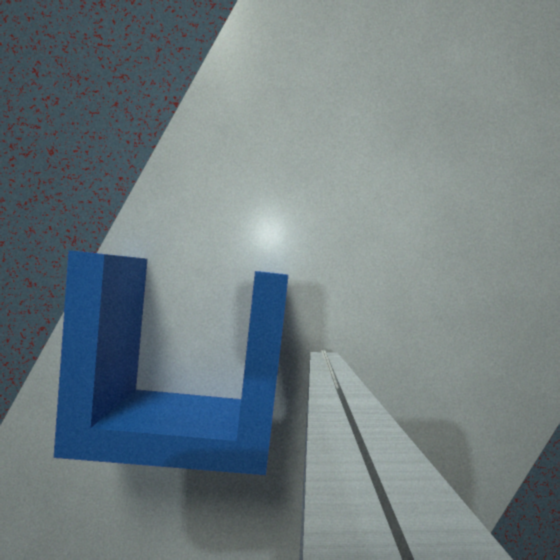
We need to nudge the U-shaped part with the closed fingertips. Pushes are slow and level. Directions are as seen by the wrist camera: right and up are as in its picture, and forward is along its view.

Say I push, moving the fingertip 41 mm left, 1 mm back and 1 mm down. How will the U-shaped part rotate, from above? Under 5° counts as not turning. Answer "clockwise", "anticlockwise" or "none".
none

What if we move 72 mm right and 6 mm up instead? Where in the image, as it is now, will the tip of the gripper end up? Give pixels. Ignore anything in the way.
(450, 351)

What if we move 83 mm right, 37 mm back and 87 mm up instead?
(558, 172)

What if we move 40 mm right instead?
(394, 361)
